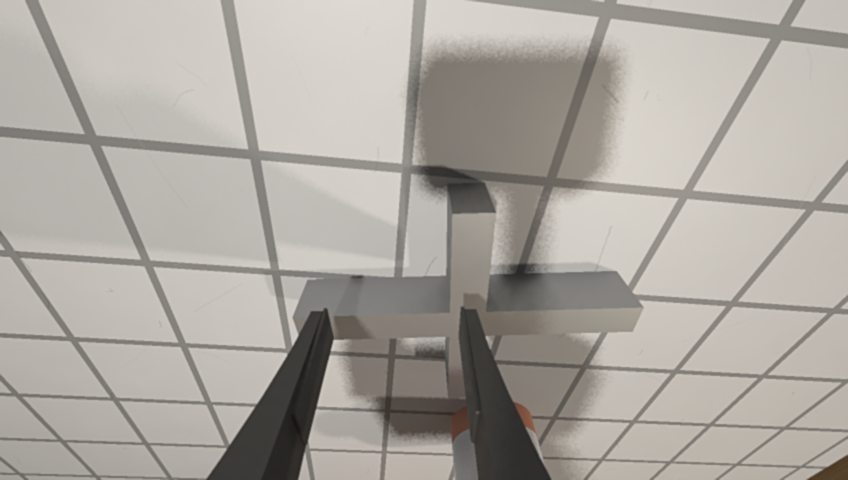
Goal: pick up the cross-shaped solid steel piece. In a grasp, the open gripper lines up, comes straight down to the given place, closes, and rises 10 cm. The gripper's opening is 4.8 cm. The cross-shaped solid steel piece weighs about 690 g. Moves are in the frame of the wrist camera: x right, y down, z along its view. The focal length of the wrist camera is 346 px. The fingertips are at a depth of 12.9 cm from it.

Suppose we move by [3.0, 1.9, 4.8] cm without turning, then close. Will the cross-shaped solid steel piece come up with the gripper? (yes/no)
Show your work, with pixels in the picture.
Open fingertips: [414, 338] and [508, 337]
Their height above the table: 0.9 cm
Way in: clear.
The fingers overlap it by 1.5 cm from their tips.
Width at the pads: 1.4 cm
Once gripped, the pads press on it head-on.
Weight: about 690 g
Center of mass: [464, 304], 2.7 cm horizontally from the middle of where it's gripped
The pads can hold that.
Answer: yes

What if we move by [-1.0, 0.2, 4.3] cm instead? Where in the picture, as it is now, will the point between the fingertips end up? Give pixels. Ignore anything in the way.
[382, 305]

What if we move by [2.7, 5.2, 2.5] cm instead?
[461, 427]
